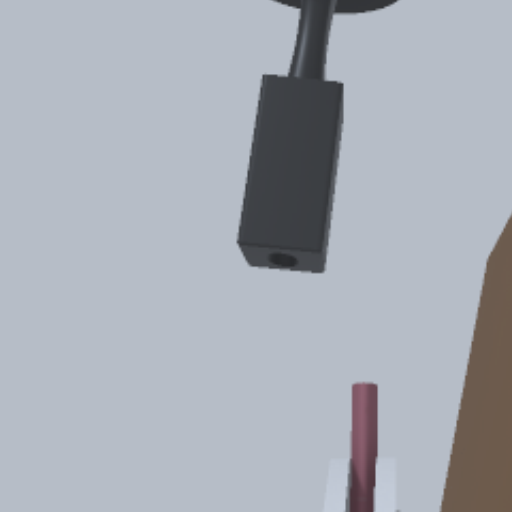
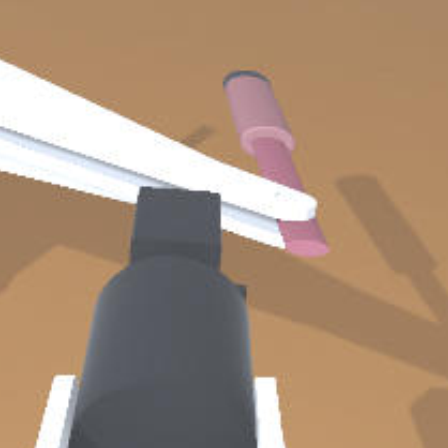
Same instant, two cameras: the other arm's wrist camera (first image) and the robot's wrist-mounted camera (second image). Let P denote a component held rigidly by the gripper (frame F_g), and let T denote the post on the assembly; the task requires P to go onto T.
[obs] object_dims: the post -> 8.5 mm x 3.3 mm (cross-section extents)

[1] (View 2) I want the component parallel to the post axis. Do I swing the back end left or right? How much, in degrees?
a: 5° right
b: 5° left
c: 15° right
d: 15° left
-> a
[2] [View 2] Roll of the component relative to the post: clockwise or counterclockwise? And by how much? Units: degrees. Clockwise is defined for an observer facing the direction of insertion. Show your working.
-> Across its leading end, its midline runs from (137, 209) to (218, 215)
Matched to the post, that would run from (137, 207) to (218, 217)
So it's rolled about 3° counterclockwise
Final answer: counterclockwise, 3°
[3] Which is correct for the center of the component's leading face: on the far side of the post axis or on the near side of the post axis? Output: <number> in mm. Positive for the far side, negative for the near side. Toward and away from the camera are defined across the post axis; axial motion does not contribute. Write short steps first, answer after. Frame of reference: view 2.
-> View 2: leading end at (177, 212), post at (307, 248)
View 1: leading end at (282, 260), post at (365, 386)
Let g be the gap along the axis, d the offset away from view 2's camera, and s the offset to the right in view 2
s ≈ -21.4 mm
In view 2 it looks -13.4 mm out along the axis: 0.42 g + 0.9 d + 0.11 s = -13.4
In view 1 it looks 13.6 mm out along the axis: 0.99 g - 0.04 d - 0.11 s = 13.6
Solving: g = 10.7 mm, d = -17.2 mm
Final answer: -17.2
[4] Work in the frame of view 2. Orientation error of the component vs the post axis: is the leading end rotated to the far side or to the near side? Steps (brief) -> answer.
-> Leading end at (177, 212)
50 mm back along its center line: (167, 385)
If it were straight, that would be at (190, 354)
The difference has a component of 25.6 px to the far side
At about 7.11 px/mm, that's 25.6 / 7.11 = 3.6 mm
Its back end leans asin(3.6 / 50) = 4° that way, so its leading end points to the near side
Final answer: near side
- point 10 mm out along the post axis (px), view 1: (366, 309)
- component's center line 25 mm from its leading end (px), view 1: (310, 53)
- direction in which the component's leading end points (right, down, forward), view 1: [-0.09, 0.93, -0.36]
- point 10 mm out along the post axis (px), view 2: (315, 270)
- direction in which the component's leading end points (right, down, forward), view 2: [0.00, -0.24, 0.97]
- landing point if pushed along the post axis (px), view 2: (176, 190)
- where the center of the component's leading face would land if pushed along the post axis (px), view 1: (278, 358)
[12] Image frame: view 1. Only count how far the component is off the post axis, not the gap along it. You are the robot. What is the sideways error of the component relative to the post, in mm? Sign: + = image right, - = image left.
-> -10.4 mm
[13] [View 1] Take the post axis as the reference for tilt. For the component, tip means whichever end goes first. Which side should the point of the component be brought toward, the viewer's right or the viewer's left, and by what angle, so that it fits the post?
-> The viewer's right, 5°
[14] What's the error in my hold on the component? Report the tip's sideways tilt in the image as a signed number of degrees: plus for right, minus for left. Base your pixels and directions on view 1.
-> -5°
